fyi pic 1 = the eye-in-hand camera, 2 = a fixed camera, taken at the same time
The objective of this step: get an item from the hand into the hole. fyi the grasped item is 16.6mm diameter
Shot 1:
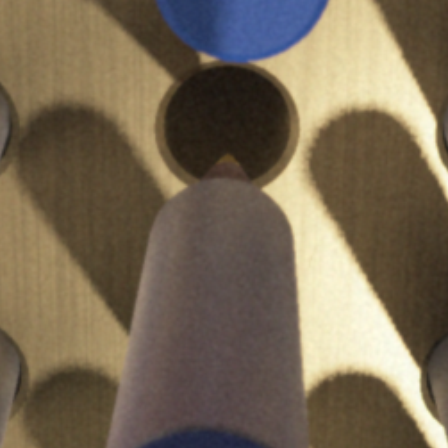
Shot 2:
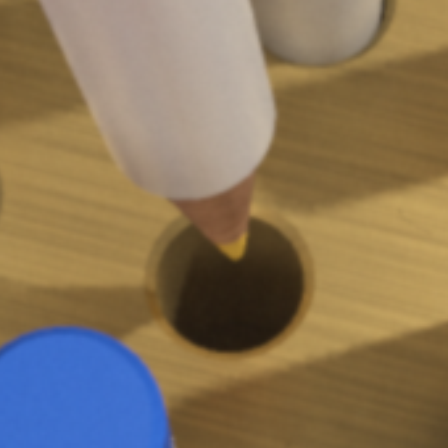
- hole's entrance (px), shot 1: [227, 129]
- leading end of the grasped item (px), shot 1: [228, 160]
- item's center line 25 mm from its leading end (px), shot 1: [224, 216]
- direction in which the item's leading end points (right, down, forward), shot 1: [0.03, -0.30, 0.95]
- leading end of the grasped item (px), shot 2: [235, 252]
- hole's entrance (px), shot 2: [229, 278]
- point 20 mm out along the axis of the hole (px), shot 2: [223, 216]
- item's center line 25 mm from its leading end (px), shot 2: [206, 168]
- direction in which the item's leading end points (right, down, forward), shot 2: [0.13, 0.34, 0.93]
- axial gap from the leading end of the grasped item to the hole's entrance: 10 mm
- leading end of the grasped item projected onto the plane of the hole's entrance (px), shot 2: [238, 281]
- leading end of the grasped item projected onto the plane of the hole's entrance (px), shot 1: [227, 136]

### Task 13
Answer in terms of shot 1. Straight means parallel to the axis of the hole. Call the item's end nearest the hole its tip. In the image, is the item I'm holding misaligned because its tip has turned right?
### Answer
Yes

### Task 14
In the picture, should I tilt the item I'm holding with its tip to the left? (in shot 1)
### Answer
Yes

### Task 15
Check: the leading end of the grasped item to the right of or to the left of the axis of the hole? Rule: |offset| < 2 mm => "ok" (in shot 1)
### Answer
ok

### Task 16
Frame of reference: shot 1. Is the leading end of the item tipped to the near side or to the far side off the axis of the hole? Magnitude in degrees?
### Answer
far side, 5°

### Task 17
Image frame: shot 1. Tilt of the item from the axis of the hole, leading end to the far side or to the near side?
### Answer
far side

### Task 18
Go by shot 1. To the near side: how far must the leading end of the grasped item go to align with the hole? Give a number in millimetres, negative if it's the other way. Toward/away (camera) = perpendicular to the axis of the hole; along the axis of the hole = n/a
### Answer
1
